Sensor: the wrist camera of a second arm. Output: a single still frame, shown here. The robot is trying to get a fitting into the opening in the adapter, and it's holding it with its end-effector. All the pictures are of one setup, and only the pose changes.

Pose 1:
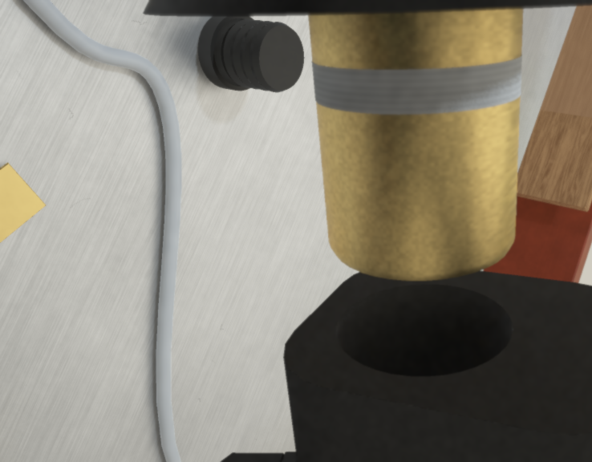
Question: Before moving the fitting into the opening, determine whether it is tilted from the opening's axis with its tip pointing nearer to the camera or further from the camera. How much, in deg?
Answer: 0 degrees

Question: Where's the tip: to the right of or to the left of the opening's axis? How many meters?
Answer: 0.0000 m

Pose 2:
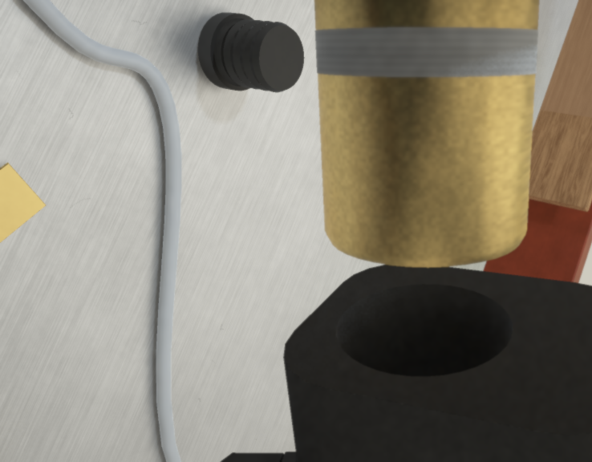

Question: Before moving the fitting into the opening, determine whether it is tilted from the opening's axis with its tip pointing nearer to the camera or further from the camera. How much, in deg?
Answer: nearer, 5 degrees

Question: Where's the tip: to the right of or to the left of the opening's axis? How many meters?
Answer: right, 0.0004 m

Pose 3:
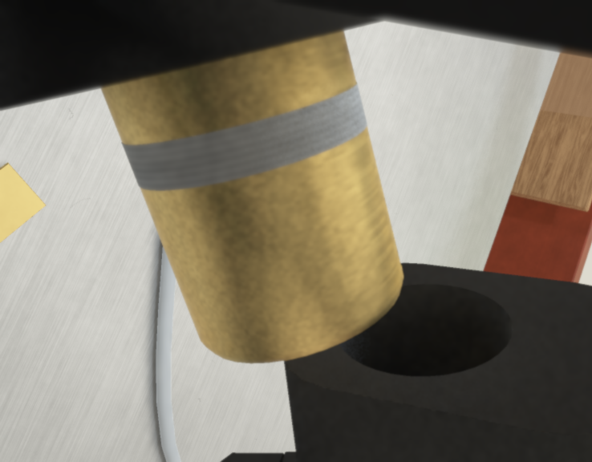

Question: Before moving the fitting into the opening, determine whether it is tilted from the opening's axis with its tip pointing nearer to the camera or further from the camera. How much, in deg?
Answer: nearer, 2 degrees

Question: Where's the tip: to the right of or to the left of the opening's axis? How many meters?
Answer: left, 0.0127 m

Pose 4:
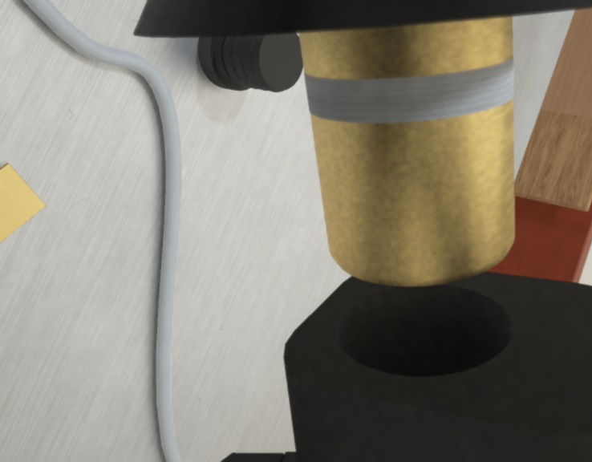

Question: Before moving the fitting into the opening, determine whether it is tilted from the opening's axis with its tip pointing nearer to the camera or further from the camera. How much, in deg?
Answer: further, 1 degree

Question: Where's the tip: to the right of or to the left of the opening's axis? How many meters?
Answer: 0.0000 m

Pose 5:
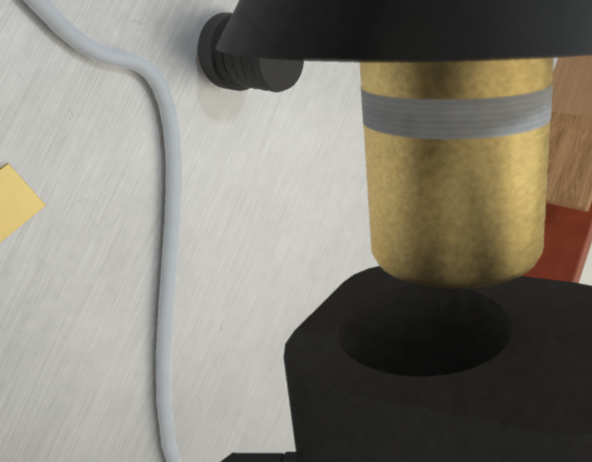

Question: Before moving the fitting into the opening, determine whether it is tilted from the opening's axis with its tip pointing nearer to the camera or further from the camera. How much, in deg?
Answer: 0 degrees

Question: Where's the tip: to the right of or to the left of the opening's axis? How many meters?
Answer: right, 0.0040 m

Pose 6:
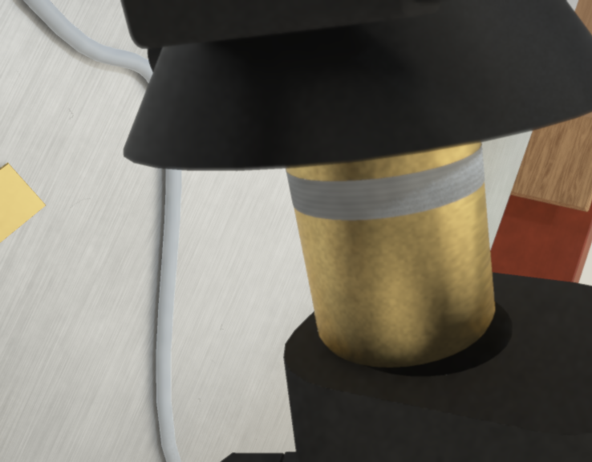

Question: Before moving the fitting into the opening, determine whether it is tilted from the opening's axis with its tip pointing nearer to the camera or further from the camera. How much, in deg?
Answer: nearer, 2 degrees

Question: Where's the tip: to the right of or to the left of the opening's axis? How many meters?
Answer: left, 0.0020 m
